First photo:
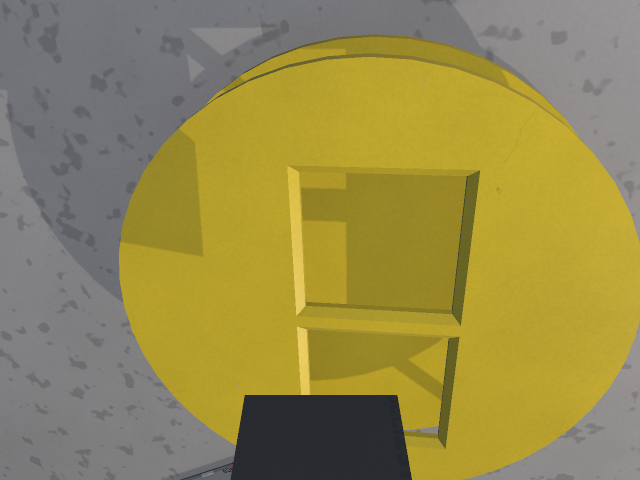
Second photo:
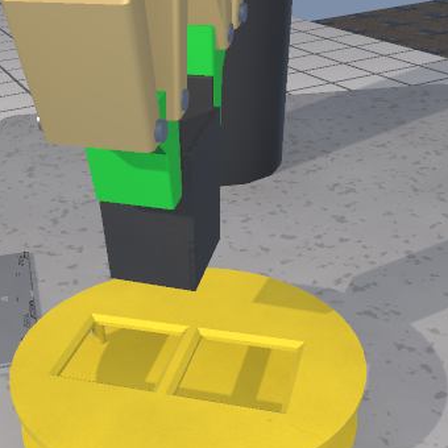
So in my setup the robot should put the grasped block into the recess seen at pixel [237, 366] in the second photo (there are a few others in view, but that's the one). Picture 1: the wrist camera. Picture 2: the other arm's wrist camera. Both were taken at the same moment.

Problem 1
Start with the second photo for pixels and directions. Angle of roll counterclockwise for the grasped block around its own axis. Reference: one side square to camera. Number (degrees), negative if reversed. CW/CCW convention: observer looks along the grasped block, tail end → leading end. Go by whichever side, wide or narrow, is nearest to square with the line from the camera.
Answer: -21

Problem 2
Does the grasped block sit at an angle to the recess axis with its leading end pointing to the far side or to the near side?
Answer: far side

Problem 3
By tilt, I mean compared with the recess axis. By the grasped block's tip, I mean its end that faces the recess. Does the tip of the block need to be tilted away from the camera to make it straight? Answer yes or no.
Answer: no

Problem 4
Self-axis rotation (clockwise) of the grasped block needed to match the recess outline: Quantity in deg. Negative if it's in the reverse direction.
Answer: -1

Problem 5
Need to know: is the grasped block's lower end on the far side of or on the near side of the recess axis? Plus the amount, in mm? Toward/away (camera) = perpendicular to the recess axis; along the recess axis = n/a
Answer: far side, 15.5 mm
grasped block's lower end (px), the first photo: [321, 448]
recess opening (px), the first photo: [379, 250]
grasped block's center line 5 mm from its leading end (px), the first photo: [321, 470]
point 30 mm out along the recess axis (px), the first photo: [371, 341]
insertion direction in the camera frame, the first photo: [0.13, -0.50, 0.86]
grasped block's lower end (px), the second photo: [166, 258]
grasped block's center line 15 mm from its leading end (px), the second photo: [163, 217]
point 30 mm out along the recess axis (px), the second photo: [240, 286]
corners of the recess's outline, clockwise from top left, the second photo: [201, 331], [298, 344], [281, 408], [173, 390]
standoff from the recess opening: 31.5 mm
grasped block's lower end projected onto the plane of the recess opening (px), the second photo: [171, 340]
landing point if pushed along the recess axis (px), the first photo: [338, 341]
